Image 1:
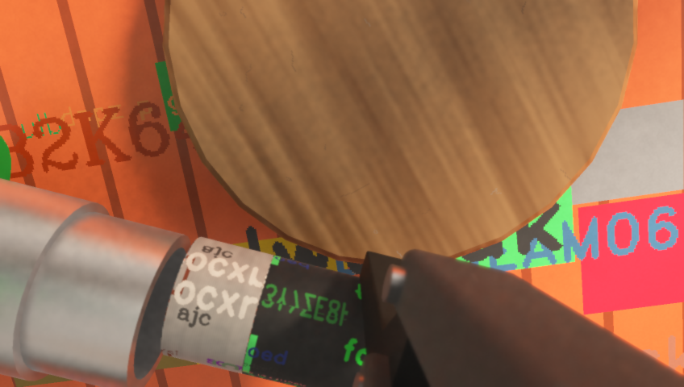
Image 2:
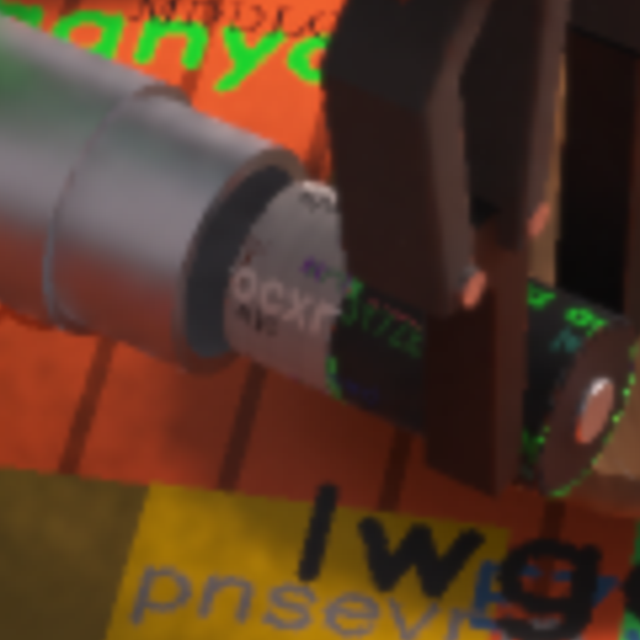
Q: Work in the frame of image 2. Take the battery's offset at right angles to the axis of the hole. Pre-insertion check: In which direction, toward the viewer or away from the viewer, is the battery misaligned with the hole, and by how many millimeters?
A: Away from the viewer, 4.4 mm
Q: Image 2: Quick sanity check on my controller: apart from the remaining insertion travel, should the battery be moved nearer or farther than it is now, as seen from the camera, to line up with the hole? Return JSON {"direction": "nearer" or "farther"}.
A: {"direction": "nearer"}
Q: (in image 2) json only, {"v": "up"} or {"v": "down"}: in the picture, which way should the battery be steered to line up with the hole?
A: {"v": "down"}
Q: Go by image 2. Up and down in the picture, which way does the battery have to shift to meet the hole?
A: Down
